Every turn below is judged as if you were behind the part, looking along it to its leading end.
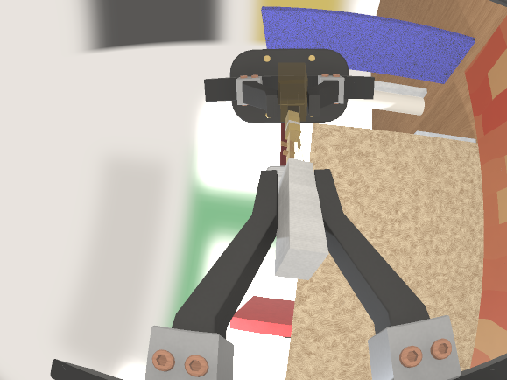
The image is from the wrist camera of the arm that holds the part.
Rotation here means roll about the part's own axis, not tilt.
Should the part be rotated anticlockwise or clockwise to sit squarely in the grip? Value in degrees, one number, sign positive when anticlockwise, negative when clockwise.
+17.4
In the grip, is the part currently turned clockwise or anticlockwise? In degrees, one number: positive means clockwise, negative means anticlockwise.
+17.4
